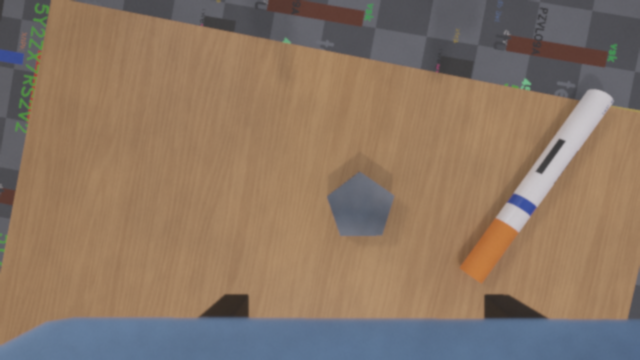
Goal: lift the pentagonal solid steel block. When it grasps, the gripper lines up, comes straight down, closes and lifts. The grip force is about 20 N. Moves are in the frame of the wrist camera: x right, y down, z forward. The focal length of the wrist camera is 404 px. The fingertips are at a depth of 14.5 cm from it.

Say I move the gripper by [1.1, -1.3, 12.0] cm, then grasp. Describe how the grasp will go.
It's held firmly, and lifts cleanly.
